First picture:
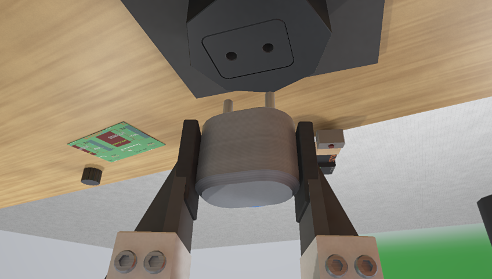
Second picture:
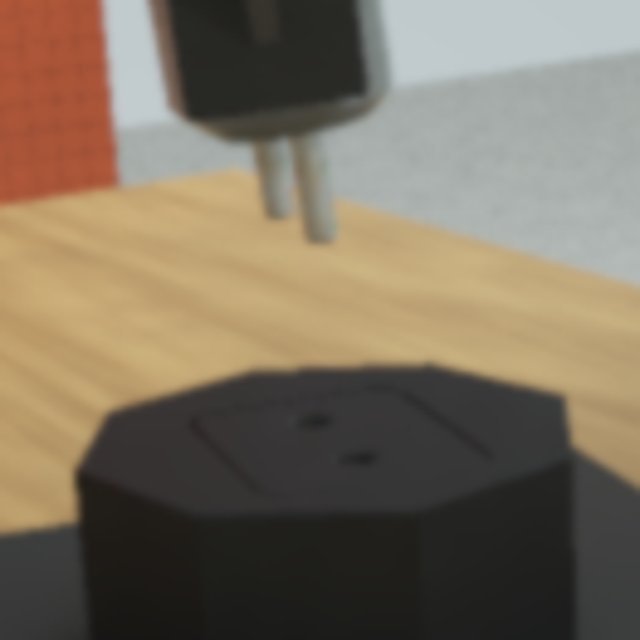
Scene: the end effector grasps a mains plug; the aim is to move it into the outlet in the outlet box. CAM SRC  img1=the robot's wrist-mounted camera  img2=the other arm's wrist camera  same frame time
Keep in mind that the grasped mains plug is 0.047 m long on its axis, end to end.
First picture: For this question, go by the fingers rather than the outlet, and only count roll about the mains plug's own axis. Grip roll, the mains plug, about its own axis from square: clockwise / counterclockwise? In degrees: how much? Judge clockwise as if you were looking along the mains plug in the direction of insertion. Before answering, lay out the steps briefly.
Across its tip, its midline runs from [224, 102] to [274, 93]
Square in the fingers, that would run from [222, 97] to [274, 98]
So it's rolled about 17° counterclockwise
Answer: 17° counterclockwise
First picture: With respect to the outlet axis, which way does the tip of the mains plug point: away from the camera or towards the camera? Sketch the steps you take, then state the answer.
If it were straight, the mains plug would be seen about 54° from end-on
It's seen about 48° from end-on
Its rear end leans 54 - 48 = 6° towards the camera, so its tip points away from the camera
Answer: away
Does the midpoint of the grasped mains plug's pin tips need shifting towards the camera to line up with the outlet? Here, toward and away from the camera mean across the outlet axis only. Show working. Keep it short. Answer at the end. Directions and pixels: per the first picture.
The first picture: tip at [248, 98], outlet at [249, 52]
The second picture: tip at [300, 228], outlet at [333, 438]
Let g be the gap along the axis, d the offset away from the first picture's camera, and s the offset to the right in the first picture
s ≈ -0.7 mm
In the first picture it looks 19.4 mm out along the axis: 0.72 g + 0.69 d = 19.4
In the second picture it looks -2.8 mm across the axis (right is positive): 1.0 d - 0.03 s = -2.8
Solving: g = 29.6 mm, d = -2.8 mm
Answer: no
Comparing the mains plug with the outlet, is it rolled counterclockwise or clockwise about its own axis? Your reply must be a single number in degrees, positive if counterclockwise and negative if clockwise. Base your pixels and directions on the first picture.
-1
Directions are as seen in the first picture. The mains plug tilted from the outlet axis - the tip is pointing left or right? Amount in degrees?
1° right
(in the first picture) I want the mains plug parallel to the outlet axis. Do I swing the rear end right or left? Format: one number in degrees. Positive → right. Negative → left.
1
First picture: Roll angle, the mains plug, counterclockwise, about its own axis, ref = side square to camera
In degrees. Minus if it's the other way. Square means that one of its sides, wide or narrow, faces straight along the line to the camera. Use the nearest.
17
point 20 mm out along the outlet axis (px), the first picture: [250, 84]
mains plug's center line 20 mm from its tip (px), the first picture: [247, 134]
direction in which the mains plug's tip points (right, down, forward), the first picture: [0.02, -0.83, 0.56]
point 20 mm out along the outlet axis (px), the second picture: [326, 296]
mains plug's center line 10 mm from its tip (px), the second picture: [288, 154]
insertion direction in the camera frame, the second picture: [0.08, 0.94, 0.34]
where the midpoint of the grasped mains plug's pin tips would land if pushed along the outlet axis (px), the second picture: [313, 441]
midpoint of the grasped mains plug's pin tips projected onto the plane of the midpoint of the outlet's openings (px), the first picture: [248, 48]
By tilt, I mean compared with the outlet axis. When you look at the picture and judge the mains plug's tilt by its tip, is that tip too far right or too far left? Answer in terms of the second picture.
The tip is too far right.
